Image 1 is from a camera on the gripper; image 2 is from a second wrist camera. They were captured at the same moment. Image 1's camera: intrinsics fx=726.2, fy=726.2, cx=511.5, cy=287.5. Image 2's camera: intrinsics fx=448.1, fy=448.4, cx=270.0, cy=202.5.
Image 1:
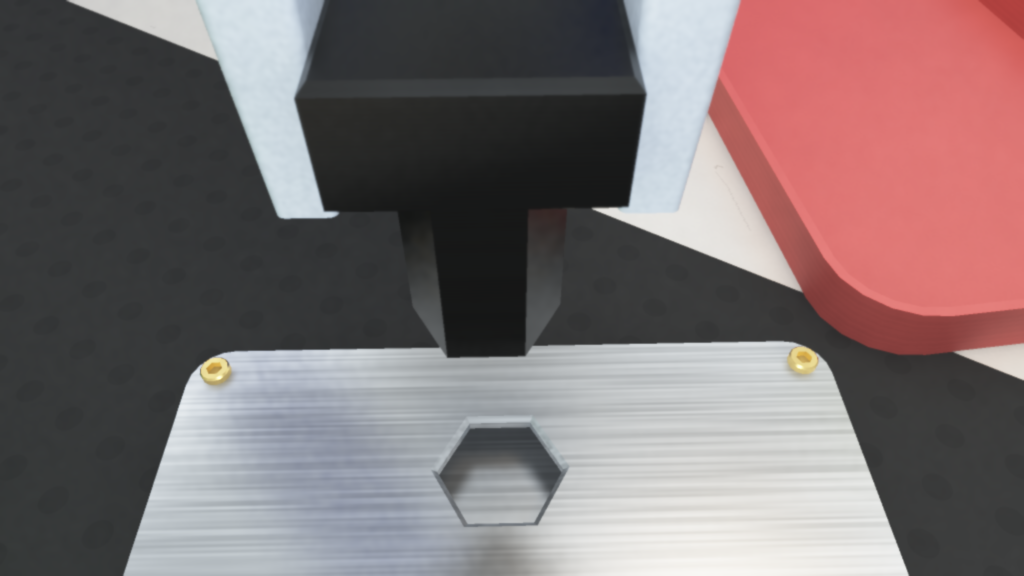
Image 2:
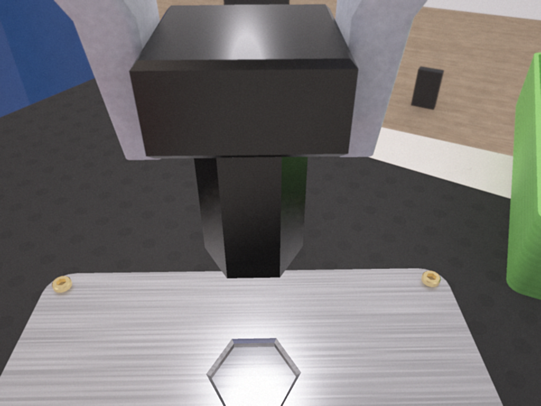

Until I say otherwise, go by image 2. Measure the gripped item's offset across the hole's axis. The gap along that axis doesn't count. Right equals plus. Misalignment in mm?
1.1 mm
